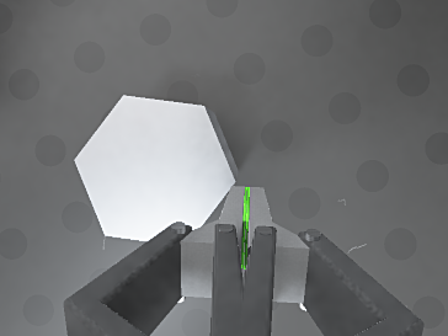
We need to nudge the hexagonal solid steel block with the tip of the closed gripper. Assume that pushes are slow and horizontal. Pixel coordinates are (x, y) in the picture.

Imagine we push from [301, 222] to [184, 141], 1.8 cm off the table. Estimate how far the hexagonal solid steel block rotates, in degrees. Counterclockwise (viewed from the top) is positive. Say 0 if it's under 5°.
35
